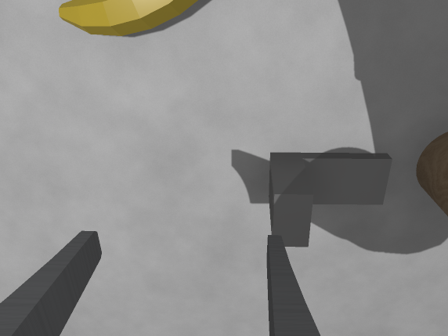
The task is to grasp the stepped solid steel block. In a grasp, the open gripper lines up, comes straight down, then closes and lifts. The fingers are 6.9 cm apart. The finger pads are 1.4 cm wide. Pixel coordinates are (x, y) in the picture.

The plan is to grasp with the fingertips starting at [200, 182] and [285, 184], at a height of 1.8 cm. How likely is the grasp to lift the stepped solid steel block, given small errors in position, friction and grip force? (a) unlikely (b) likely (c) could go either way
a
